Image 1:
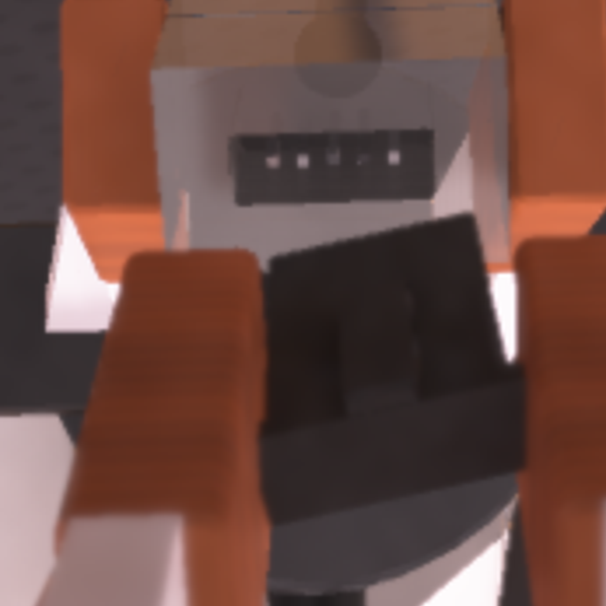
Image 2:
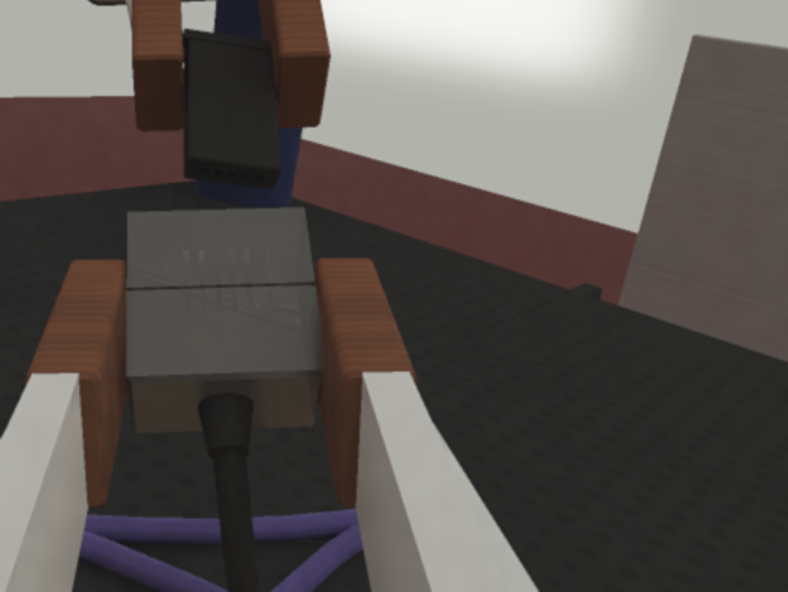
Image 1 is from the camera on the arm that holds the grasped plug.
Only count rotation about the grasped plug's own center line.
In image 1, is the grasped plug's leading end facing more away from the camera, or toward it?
away

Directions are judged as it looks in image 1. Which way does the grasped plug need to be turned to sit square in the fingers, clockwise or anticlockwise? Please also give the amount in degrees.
clockwise, 10.8°

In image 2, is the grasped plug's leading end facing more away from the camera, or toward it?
toward

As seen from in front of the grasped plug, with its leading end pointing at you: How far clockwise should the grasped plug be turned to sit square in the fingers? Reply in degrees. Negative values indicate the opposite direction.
-10.8

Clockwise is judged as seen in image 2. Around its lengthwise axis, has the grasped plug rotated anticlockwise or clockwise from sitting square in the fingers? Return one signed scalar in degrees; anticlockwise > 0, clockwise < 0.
-10.8
